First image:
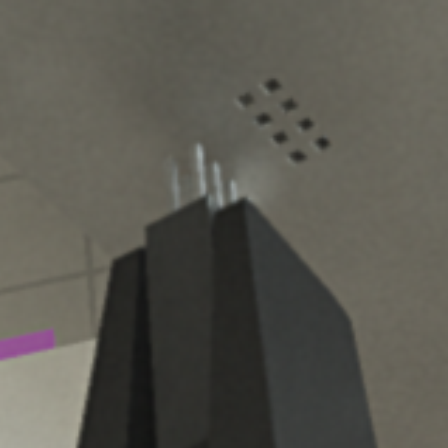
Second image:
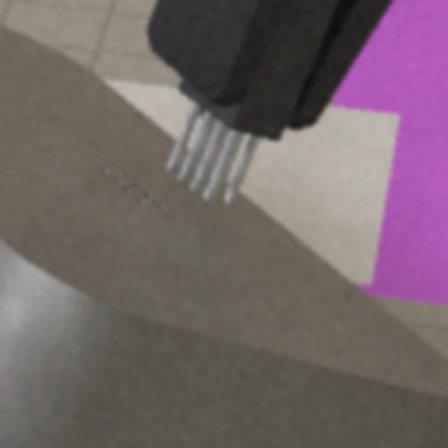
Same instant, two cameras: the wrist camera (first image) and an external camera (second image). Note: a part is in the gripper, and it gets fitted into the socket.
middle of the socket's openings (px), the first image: (284, 123)
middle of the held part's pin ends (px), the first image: (208, 180)
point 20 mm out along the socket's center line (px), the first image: (299, 300)
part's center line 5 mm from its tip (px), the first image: (212, 223)
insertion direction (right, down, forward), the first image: [-0.03, -0.75, 0.66]
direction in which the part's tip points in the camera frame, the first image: [-0.08, -0.75, 0.65]
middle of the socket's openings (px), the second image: (131, 187)
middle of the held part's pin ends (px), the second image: (199, 188)
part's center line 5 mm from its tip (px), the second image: (217, 142)
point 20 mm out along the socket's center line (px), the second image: (214, 6)
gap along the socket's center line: 2 mm
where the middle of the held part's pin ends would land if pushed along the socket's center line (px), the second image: (191, 204)
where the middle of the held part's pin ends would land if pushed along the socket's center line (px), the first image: (207, 166)

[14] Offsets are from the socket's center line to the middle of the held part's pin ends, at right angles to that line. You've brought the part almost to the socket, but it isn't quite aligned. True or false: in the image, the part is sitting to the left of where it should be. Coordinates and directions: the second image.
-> False

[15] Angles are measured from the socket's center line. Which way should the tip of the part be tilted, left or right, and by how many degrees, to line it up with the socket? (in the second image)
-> Left, 3 degrees

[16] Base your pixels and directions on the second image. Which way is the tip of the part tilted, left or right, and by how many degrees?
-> Right, 3 degrees

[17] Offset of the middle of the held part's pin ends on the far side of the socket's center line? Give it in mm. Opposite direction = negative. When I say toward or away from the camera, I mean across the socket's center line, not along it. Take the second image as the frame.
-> 5

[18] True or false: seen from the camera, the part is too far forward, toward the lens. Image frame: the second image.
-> False

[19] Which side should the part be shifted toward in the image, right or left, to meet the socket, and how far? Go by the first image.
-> Right, 7 mm
